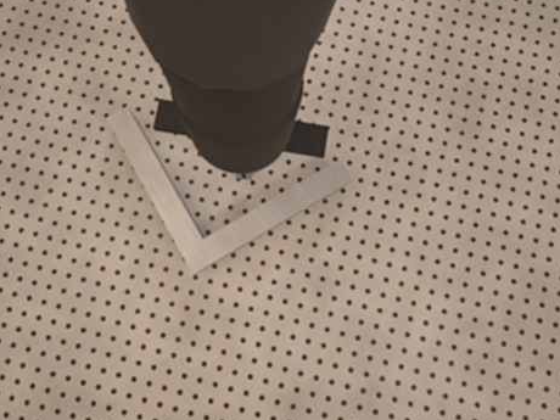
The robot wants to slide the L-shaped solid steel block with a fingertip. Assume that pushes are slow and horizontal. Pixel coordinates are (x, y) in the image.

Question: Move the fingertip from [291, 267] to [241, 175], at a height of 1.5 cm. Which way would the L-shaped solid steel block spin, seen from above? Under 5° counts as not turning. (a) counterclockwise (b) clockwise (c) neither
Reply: a
